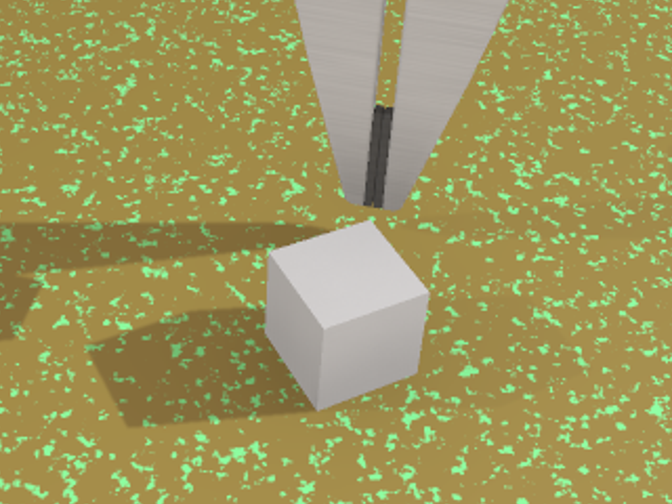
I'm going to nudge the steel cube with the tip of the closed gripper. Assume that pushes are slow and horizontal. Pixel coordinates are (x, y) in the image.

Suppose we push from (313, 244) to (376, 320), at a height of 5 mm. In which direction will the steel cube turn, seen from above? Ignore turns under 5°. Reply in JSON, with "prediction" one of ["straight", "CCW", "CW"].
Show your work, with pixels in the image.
In the image, it goes mostly down.
The center of mass is at (344, 313). Projected to the push's height, it's at (341, 337).
The push's line passes right of the center of mass.
Pushing down, right of the center of mass, turns it clockwise.
Answer: {"prediction": "CW"}
